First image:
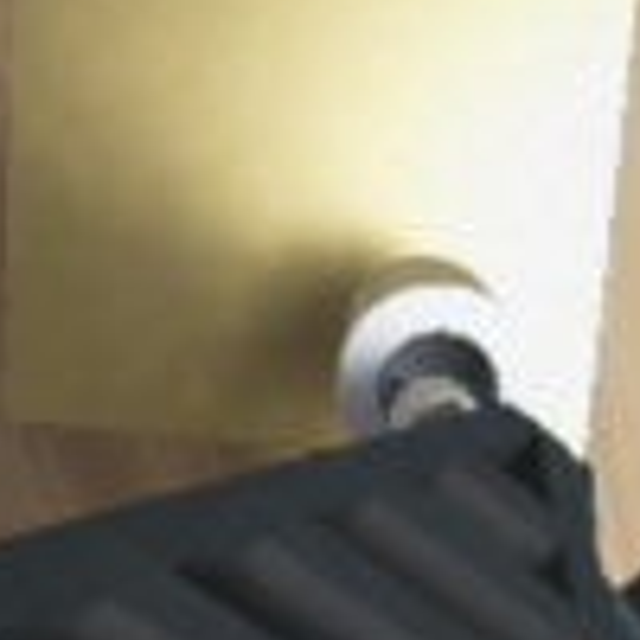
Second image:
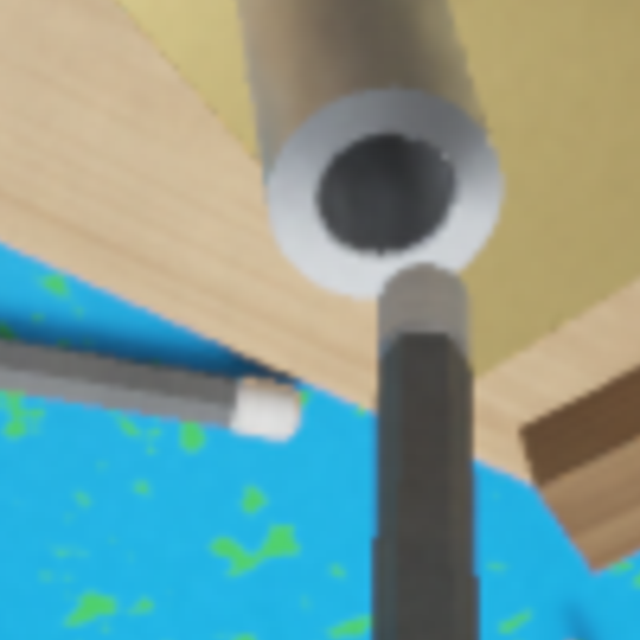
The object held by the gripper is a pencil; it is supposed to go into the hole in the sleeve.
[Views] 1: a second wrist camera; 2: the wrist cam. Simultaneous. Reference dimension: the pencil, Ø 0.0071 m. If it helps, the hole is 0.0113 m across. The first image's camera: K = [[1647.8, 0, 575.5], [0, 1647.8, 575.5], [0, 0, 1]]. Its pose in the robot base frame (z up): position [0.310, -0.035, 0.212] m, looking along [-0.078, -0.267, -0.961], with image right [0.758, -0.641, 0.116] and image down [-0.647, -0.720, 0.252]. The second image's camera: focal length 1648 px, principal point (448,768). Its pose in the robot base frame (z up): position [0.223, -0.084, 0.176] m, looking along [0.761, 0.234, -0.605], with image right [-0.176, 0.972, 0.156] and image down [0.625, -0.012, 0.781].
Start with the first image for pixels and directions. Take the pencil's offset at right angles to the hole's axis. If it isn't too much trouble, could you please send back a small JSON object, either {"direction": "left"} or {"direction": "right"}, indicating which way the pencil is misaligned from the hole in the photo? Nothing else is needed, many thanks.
{"direction": "left"}
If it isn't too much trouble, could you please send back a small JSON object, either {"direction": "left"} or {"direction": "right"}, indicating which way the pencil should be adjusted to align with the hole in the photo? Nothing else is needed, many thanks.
{"direction": "right"}
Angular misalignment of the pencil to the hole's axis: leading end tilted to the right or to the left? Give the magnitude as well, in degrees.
Unclear from this view: probably between 24° left and 6° right. A closer look or another angle would help.
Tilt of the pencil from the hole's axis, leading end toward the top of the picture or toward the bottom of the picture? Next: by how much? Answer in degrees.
Hard to tell from this view: somewhere between 28° up and 3° down. I'd look again from closer, or from another side.
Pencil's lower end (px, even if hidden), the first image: (430,414)
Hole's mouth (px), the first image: (440,391)
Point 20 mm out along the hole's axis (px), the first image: (449,425)
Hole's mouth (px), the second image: (385,198)
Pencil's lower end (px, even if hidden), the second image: (423,293)
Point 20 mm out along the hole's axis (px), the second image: (420,348)
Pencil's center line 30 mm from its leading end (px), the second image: (425,574)
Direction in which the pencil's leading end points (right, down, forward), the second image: [-0.01, -0.80, 0.60]
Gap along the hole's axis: 0.0144 m
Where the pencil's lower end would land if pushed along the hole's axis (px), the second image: (398,188)
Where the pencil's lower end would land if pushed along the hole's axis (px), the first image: (426,390)
